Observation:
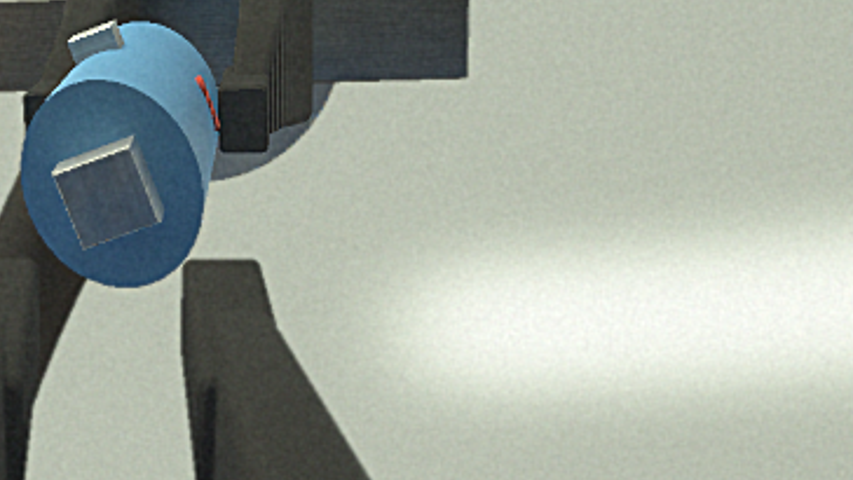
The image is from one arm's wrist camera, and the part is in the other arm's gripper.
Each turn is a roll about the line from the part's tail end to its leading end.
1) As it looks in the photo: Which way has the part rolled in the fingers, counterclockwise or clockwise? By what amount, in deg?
Counterclockwise, 19°
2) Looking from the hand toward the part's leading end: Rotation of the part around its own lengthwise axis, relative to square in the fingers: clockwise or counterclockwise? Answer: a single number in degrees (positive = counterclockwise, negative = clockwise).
-19
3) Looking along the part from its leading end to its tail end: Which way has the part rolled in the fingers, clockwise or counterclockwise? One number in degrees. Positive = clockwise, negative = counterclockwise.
-19
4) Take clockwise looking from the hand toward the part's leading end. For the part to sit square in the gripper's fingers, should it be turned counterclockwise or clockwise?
Counterclockwise
